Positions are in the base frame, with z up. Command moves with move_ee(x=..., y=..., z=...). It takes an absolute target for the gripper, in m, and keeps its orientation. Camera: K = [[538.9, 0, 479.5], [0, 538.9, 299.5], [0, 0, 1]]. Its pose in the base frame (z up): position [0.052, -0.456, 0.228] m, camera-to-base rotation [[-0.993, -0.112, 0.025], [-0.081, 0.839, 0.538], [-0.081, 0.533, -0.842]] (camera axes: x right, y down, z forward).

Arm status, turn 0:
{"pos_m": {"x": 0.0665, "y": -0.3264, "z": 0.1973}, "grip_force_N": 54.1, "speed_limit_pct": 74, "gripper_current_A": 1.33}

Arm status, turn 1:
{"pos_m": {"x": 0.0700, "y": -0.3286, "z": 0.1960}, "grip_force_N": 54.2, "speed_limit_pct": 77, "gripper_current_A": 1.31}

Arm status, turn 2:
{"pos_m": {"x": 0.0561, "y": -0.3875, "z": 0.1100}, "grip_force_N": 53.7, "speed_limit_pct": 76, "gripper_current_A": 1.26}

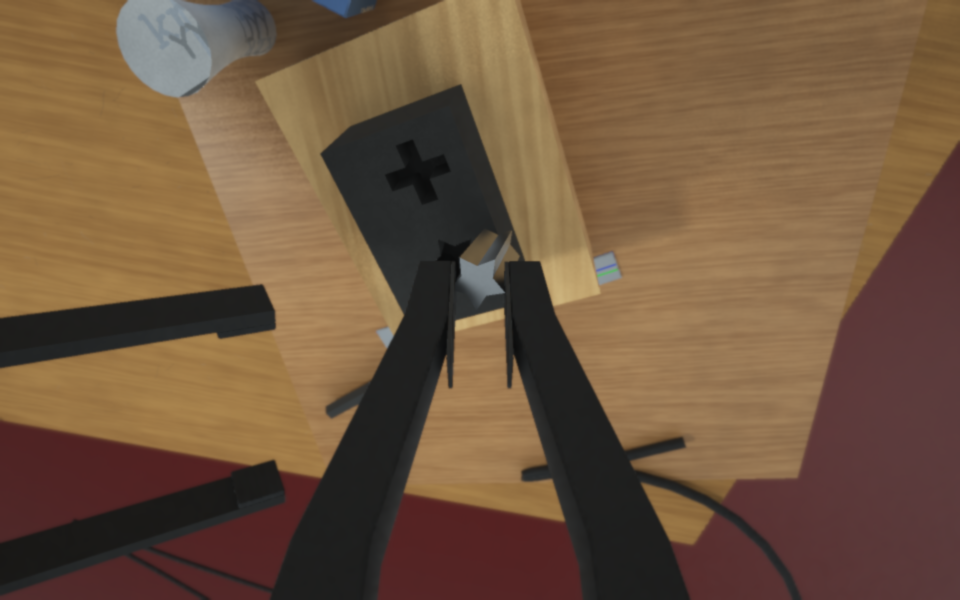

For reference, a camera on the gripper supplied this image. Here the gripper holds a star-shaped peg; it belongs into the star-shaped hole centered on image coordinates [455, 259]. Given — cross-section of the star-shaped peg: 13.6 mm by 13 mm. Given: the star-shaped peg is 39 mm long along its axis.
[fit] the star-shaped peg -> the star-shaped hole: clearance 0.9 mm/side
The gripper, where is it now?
{"x": 0.0561, "y": -0.3875, "z": 0.1100}
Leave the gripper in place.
move_ee(x=0.0561, y=-0.3875, z=0.1100)
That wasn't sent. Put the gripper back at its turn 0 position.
move_ee(x=0.0665, y=-0.3264, z=0.1973)
